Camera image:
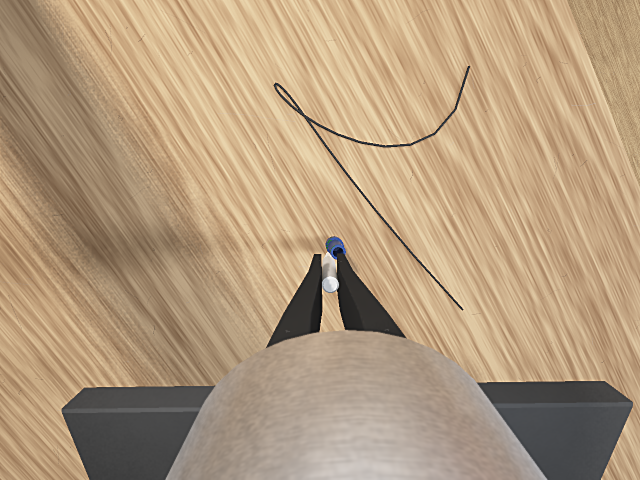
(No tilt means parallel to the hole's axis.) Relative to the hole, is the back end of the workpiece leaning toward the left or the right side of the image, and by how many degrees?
Toward the left side, 2.4 degrees

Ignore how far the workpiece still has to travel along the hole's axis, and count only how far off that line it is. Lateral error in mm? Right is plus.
-9 mm

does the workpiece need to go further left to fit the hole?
no
